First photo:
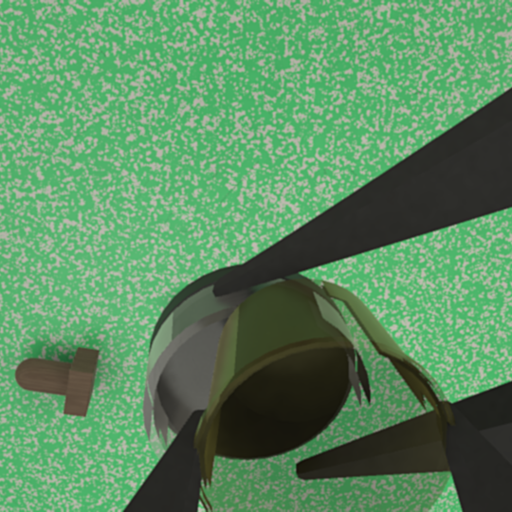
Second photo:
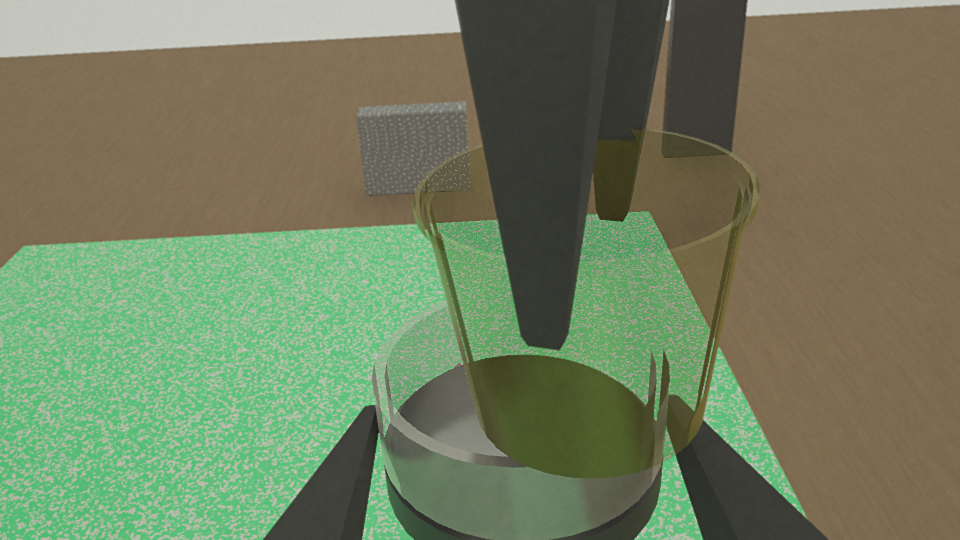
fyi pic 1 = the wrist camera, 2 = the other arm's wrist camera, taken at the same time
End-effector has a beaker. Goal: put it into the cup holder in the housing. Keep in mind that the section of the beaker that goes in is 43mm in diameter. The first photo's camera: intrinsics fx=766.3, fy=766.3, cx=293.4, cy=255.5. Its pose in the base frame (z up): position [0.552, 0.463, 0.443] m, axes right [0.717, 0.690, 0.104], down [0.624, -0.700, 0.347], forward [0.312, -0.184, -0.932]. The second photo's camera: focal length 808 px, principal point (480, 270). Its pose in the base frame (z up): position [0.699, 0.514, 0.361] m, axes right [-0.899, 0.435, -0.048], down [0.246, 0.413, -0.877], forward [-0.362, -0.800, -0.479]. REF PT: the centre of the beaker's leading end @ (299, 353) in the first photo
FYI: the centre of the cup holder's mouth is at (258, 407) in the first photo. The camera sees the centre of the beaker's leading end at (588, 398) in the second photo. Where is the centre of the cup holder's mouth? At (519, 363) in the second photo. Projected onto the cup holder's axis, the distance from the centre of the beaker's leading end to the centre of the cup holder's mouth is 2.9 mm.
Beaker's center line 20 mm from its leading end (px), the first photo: (310, 395)
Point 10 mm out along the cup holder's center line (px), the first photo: (262, 428)
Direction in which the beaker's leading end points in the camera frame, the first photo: [-0.12, -0.38, 0.92]
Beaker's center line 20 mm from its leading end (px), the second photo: (585, 309)
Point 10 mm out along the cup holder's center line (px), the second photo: (518, 323)
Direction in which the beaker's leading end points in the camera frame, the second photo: [0.09, 0.87, 0.48]
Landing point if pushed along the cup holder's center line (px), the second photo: (587, 410)
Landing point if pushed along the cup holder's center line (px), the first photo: (298, 348)
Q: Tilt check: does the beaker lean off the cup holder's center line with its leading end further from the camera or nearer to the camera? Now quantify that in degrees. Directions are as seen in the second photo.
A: Nearer, 1°
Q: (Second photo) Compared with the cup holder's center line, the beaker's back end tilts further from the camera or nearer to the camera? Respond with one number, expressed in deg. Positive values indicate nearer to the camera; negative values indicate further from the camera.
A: -1
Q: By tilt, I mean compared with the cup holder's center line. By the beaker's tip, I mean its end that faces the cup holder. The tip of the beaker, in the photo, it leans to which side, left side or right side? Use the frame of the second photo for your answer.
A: right
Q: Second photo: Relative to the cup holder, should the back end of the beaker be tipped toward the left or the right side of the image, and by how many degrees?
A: Toward the right side, 2 degrees
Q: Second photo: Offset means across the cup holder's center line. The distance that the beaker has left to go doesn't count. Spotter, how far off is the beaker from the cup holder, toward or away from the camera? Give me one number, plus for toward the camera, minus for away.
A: +15.1 mm
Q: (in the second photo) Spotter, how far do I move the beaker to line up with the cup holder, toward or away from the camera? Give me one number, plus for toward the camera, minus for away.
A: -15.1 mm
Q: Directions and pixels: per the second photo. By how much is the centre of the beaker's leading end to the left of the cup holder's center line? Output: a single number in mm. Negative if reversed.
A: -13.7
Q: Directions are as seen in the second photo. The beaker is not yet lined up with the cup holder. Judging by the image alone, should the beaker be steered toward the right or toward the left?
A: Toward the left
